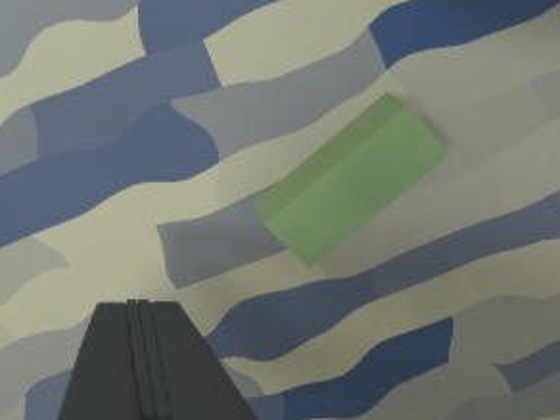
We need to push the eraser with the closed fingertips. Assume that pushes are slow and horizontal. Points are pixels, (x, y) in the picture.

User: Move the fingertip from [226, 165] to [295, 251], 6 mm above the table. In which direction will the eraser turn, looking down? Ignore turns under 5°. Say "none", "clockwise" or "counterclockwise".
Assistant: counterclockwise
